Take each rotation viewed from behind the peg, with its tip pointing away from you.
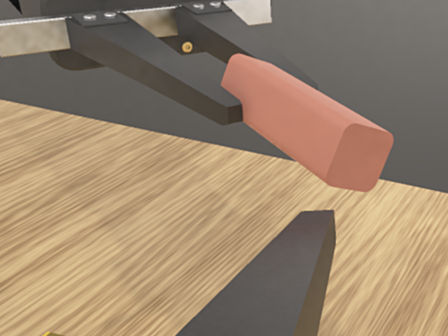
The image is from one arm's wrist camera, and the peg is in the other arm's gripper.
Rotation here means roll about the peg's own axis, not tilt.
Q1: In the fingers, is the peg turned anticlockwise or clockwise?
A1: Anticlockwise
